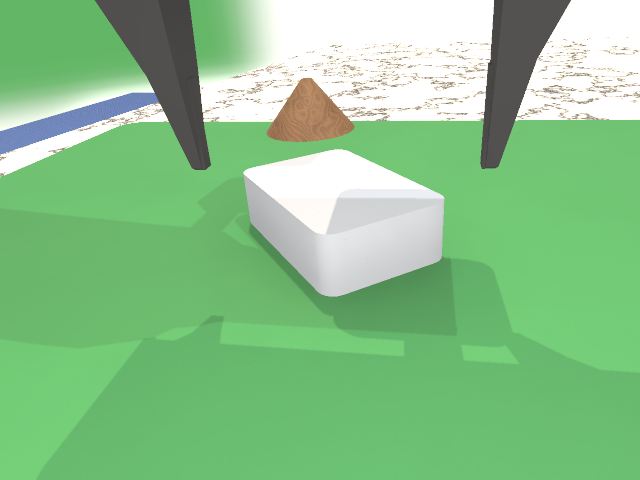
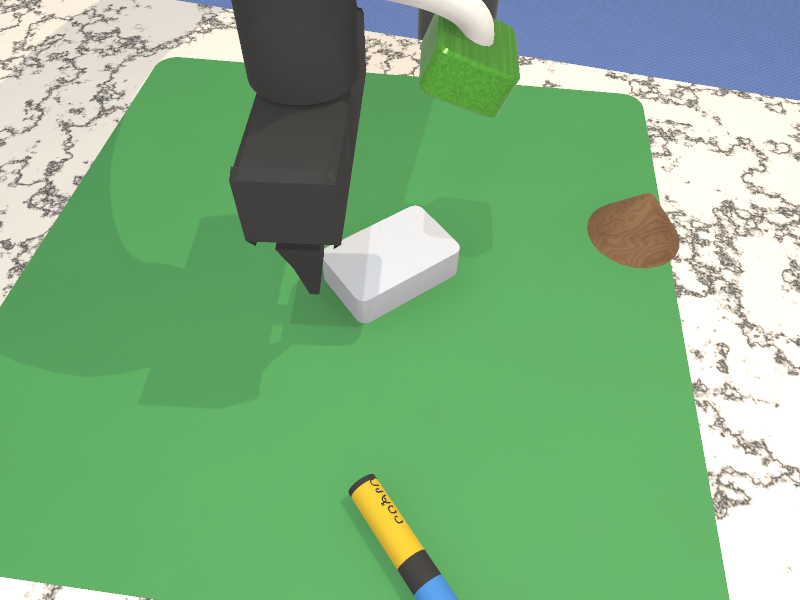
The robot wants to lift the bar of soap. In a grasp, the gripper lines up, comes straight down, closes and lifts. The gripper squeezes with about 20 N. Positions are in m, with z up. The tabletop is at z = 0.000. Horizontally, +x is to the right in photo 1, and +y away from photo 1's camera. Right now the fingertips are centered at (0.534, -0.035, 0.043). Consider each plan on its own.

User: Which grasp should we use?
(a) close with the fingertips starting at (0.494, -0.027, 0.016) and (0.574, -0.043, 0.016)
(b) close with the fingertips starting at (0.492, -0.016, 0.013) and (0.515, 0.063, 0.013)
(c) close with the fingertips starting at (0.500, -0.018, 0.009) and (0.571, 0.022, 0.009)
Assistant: (c)
